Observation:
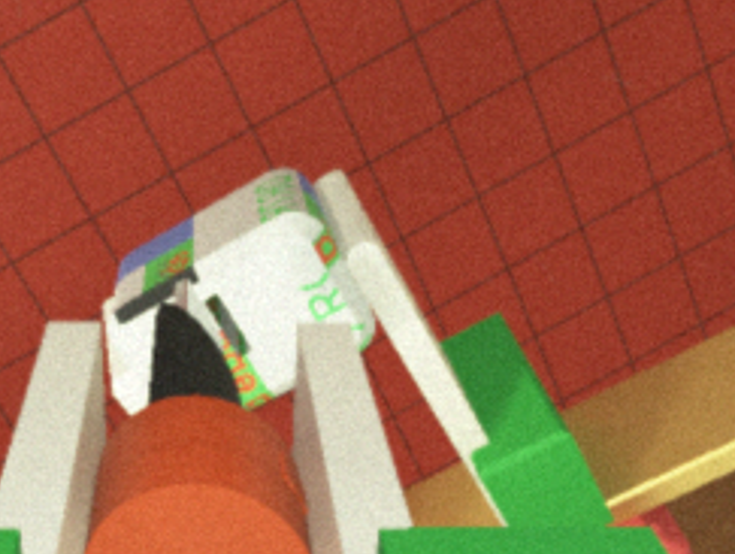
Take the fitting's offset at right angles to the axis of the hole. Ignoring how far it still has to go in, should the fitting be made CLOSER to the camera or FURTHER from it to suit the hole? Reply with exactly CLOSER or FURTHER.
FURTHER
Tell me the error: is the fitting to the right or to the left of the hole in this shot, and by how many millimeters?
To the left, 3.5 millimeters
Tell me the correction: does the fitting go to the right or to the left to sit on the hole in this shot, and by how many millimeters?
To the right, 3.5 millimeters
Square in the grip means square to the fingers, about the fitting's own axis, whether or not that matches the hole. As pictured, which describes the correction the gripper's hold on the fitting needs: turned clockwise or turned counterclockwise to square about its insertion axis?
It needs to be turned clockwise.
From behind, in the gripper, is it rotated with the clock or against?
against
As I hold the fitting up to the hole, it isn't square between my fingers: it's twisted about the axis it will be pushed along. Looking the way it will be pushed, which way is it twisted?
Counterclockwise
